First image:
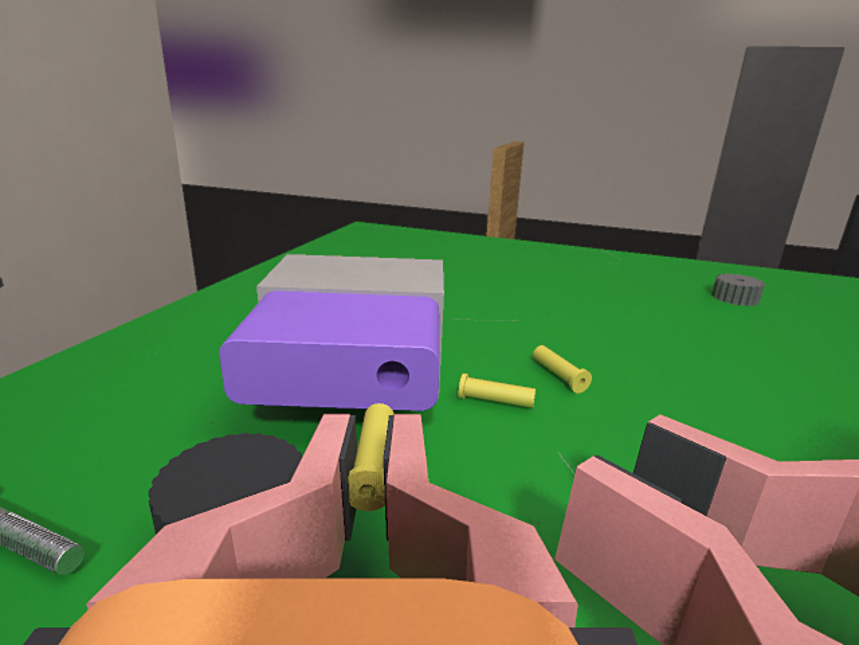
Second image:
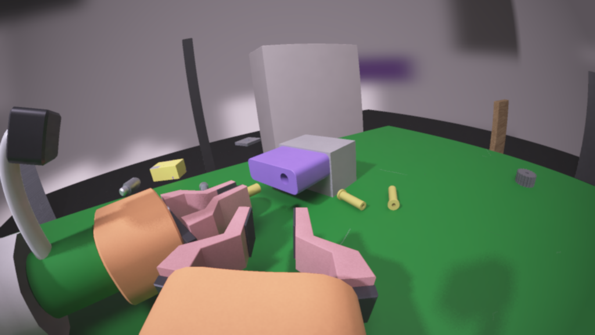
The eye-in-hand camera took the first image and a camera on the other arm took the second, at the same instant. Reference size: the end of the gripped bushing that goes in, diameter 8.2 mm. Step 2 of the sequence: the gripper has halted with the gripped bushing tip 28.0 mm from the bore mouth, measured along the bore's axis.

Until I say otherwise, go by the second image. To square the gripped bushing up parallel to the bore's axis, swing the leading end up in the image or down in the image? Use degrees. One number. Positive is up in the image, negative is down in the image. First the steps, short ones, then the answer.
Leading end at (257, 188)
10 mm back along its center line: (248, 192)
If it were straight, that would be at (248, 192)
The difference has a component of 0.2 px up in the image
At about 1.25 px/mm, that's 0.2 / 1.25 = 0.2 mm
Its tail end leans asin(0.2 / 10) = 1° that way, so its leading end points down in the image
So: 1
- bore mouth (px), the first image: (393, 375)
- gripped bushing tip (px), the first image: (379, 416)
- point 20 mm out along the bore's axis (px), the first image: (387, 408)
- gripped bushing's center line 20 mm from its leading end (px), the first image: (372, 460)
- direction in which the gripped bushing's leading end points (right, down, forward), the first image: [0.00, -0.36, 0.93]
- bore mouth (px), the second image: (284, 178)
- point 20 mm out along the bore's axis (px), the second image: (267, 187)
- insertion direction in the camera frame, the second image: [0.69, -0.33, 0.64]
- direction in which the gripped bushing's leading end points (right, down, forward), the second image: [0.69, -0.31, 0.66]
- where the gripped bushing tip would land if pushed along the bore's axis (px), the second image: (282, 176)
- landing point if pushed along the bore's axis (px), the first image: (388, 368)
